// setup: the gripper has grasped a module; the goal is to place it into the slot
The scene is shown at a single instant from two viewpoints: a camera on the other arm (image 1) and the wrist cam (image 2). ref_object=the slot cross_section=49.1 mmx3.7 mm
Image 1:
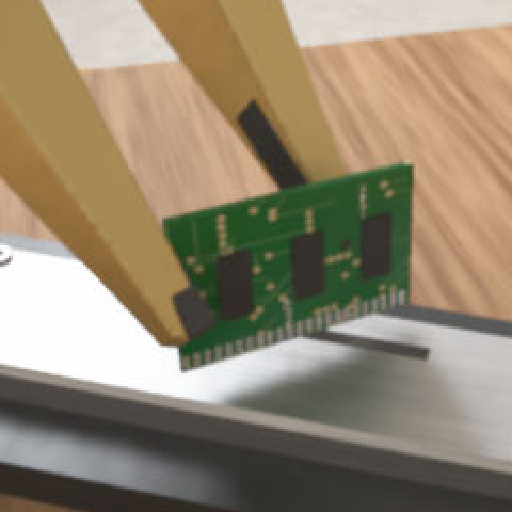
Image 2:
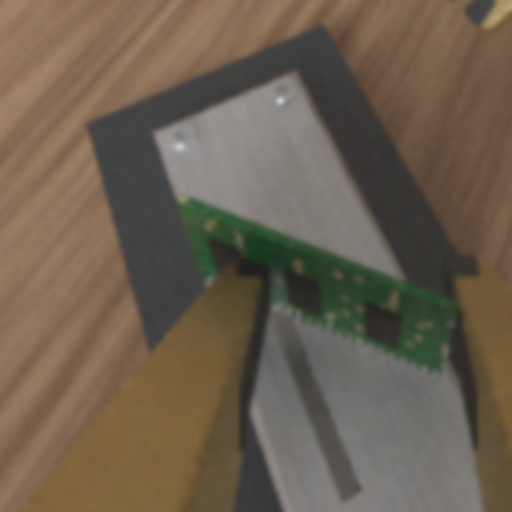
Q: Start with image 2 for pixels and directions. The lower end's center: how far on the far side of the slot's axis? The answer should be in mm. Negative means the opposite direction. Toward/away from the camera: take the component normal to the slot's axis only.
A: 1.5
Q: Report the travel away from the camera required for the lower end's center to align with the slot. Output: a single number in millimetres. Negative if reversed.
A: -1.5
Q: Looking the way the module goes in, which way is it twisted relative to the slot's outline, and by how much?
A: Counterclockwise, 42°
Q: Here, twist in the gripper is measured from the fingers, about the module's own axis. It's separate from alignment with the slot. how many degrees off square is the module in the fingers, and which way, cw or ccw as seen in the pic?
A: 21° cw
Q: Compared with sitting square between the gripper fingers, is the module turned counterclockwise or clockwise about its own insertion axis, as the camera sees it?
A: Clockwise
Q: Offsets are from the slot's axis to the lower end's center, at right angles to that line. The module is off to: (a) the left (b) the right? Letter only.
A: b
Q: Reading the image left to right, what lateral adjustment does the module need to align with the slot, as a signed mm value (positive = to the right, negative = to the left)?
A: -5.3 mm
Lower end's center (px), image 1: (300, 334)
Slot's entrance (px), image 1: (311, 333)
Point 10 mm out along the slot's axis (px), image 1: (309, 293)
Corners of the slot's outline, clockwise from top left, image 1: (201, 307), (431, 348), (426, 360), (193, 318)
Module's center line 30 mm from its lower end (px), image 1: (296, 205)
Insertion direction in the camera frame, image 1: [-0.06, 0.87, 0.49]
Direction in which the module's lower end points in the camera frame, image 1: [-0.06, 0.87, 0.49]
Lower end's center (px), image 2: (318, 323)
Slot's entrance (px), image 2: (292, 346)
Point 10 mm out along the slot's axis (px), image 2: (289, 328)
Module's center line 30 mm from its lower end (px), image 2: (312, 258)
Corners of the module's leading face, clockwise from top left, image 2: (209, 272), (440, 370), (438, 379), (205, 281)
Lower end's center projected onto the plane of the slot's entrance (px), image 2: (319, 331)
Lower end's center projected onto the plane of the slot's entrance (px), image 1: (301, 350)
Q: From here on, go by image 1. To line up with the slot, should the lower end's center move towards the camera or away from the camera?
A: Away
